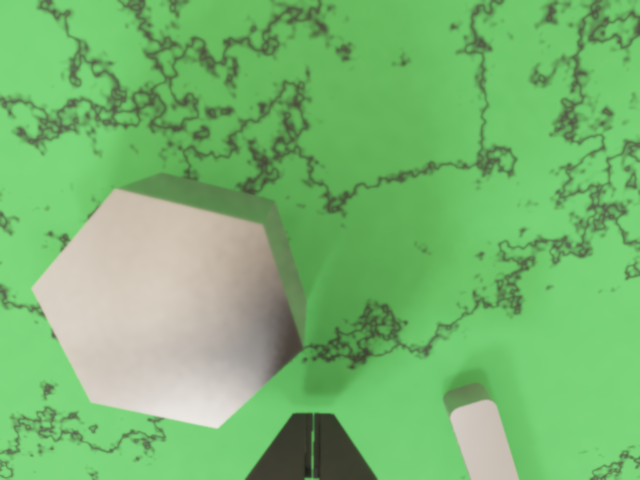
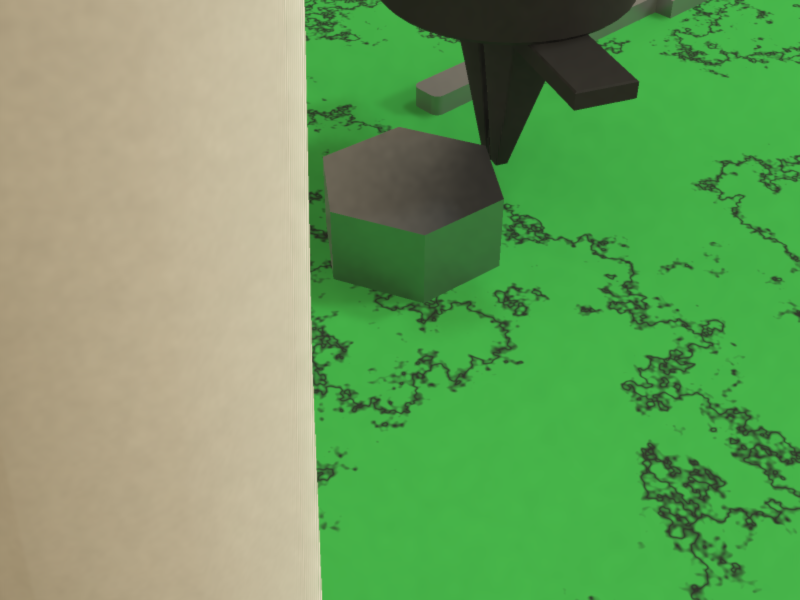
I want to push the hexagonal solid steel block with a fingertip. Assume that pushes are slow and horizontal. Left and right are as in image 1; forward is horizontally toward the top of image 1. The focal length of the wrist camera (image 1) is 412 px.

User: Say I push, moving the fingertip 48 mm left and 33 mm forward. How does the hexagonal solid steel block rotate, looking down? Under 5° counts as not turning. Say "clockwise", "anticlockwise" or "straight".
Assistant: clockwise

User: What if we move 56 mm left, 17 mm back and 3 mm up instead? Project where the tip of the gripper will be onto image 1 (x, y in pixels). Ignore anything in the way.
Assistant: [129, 470]

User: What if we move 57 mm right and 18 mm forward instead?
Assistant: [510, 366]
